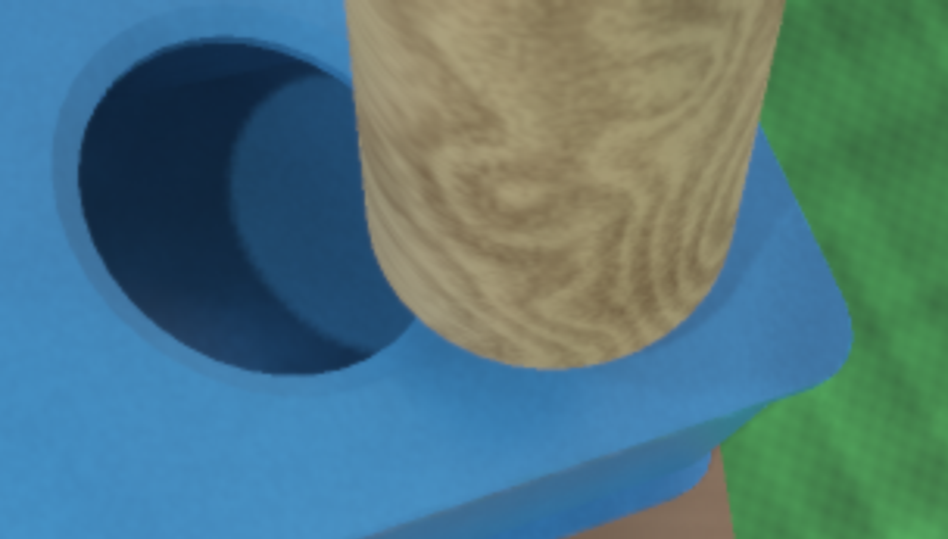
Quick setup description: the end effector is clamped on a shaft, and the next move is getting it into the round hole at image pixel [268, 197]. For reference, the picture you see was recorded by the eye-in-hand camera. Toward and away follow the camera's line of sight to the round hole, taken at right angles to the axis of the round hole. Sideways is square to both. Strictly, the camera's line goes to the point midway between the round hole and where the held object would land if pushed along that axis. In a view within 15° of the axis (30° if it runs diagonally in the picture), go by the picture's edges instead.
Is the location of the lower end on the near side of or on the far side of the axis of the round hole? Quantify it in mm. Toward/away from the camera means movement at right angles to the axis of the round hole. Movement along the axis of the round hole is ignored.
far side, 9.2 mm

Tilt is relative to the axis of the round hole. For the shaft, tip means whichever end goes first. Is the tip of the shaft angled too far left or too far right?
Too far right

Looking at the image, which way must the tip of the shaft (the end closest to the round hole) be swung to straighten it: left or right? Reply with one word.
left

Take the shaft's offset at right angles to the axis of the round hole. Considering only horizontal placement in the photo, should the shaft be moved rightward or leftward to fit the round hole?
It should be moved leftward.
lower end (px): (550, 202)
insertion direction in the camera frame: [-0.38, 0.25, 0.89]
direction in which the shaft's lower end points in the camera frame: [-0.01, 0.28, 0.96]
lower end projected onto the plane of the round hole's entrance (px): (513, 248)
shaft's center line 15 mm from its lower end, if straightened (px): (642, 89)
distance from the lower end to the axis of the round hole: 19.1 mm
